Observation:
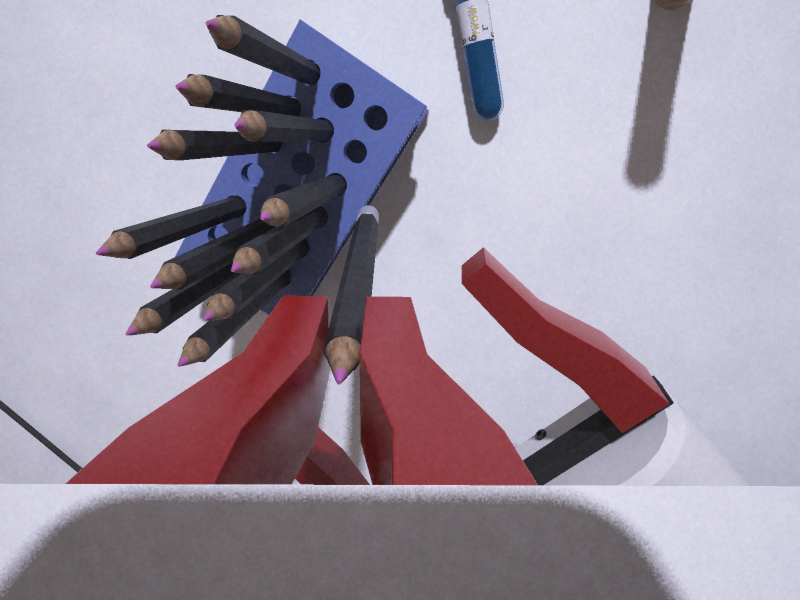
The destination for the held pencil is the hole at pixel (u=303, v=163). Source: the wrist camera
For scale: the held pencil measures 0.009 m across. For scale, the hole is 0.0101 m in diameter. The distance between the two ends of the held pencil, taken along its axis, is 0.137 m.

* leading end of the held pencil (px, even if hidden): (368, 215)
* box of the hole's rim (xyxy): [291, 151, 314, 175]
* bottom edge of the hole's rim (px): (303, 175)
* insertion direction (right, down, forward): [0.07, -0.28, 0.96]
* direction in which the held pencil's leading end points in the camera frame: [-0.01, -0.37, 0.93]
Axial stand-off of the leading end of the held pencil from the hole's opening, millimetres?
Can't tell exactly from nearly end-on: roughly 0 to 21 mm. A side view would settle it.
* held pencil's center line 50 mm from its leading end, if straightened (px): (349, 236)
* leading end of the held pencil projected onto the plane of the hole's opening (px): (371, 212)
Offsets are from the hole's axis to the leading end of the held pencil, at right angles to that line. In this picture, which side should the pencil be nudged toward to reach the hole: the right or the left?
It should be nudged toward the left.
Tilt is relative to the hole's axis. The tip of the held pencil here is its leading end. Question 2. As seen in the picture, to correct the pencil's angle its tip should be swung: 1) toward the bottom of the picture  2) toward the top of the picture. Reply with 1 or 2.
1
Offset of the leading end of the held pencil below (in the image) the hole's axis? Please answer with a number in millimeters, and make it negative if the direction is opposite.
+20.5
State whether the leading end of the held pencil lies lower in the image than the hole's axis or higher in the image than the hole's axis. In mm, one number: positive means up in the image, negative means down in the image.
-20.5
